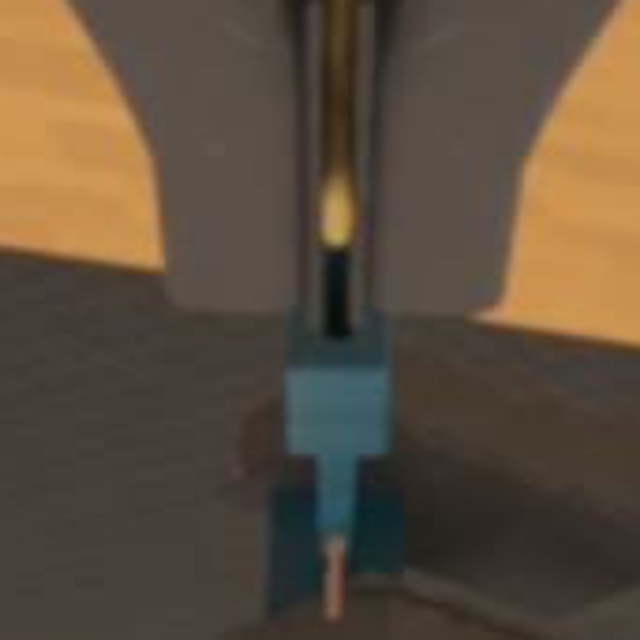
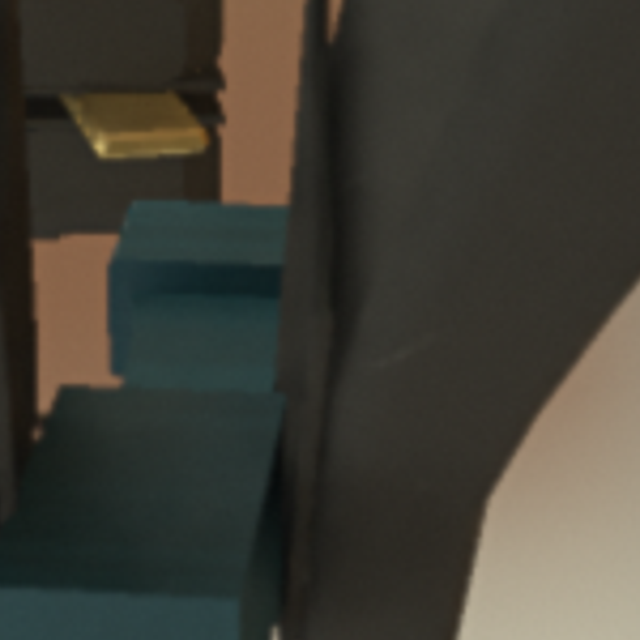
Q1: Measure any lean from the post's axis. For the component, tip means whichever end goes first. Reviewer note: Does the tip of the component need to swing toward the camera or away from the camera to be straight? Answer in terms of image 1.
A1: The tip needs to swing 20° toward the camera.
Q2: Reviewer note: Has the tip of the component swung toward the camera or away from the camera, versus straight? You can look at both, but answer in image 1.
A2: The tip has swung 20° away from the camera.
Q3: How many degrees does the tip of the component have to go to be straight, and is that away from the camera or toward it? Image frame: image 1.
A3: 20°, toward the camera
